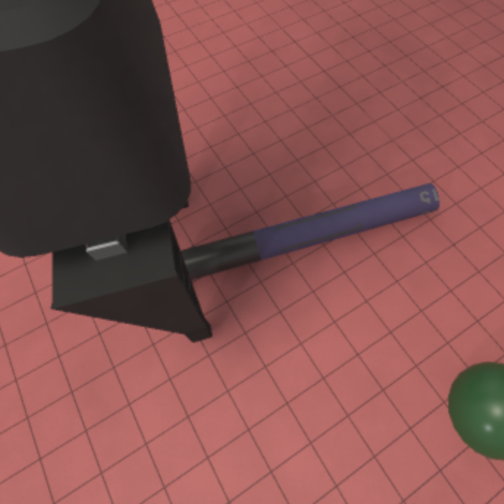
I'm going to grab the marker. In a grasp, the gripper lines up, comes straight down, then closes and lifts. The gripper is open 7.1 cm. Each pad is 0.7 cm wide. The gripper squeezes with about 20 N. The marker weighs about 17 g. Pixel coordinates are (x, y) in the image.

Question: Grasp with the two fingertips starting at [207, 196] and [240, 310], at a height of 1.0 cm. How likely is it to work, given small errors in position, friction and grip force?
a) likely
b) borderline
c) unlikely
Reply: b
